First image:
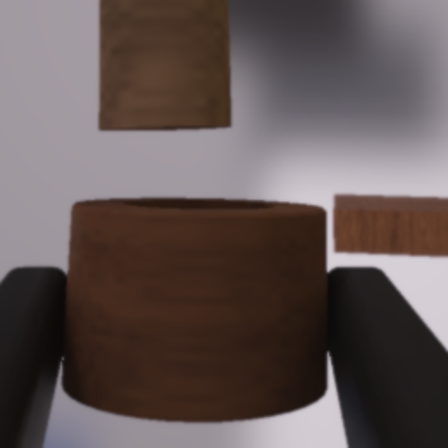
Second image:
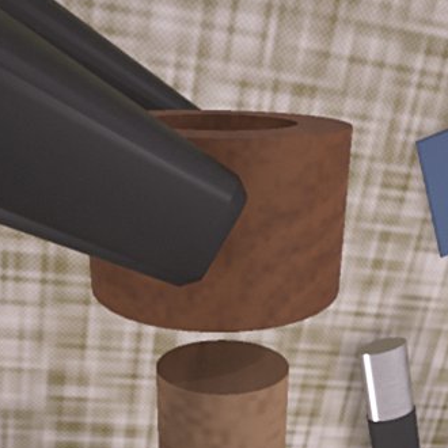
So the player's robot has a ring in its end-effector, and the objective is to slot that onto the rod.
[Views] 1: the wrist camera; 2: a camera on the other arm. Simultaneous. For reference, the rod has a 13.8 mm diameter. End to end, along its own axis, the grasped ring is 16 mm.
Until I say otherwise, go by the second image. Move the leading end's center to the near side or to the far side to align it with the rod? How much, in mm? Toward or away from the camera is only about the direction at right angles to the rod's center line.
Near side, 3 mm

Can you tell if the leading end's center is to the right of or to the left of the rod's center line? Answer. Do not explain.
Left

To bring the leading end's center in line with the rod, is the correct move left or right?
Right

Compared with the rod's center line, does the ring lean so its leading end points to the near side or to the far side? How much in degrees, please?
Far side, 3°
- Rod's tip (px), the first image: [165, 128]
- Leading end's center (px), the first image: [199, 204]
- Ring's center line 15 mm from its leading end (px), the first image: [195, 364]
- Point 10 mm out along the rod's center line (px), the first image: [166, 228]
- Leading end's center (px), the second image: [215, 284]
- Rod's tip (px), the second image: [222, 364]
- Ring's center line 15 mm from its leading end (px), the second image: [216, 137]
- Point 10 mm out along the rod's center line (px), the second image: [223, 271]
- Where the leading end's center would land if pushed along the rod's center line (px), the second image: [215, 351]
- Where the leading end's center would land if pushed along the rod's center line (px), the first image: [198, 127]

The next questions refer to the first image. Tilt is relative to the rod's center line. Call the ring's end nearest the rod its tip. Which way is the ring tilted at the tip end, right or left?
Right

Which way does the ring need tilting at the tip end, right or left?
Left
